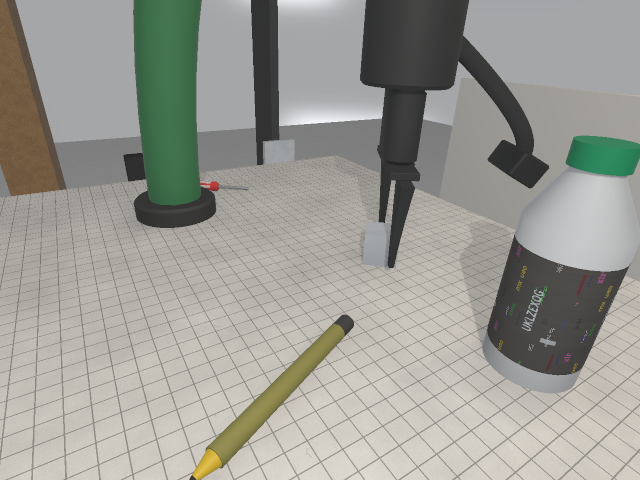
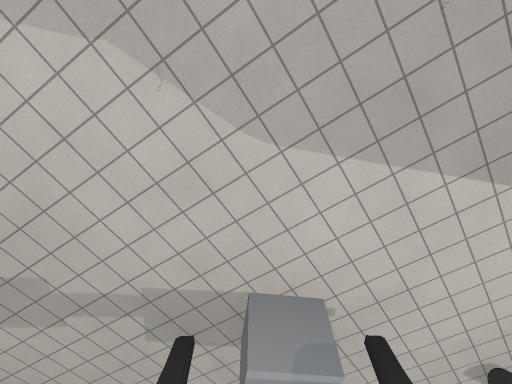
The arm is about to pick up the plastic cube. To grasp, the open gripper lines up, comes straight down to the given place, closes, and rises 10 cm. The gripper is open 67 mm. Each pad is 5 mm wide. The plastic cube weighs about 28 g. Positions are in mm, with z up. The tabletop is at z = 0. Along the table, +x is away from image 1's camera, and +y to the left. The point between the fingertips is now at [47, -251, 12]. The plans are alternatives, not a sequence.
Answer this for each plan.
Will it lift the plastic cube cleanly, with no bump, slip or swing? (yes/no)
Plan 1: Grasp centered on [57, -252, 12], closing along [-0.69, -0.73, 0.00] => no
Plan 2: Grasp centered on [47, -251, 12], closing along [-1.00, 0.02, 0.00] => yes
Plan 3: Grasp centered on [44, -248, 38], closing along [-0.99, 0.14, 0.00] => no
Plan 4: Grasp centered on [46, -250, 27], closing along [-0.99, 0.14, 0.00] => yes
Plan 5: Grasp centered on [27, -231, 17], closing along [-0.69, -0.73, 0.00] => no
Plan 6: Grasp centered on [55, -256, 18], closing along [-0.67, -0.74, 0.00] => no
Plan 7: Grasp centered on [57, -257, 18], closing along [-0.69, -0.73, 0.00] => no
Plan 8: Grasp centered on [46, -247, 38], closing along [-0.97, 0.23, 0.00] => no
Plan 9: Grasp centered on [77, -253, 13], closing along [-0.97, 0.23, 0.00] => no
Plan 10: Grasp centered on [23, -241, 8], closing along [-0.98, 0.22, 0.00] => no
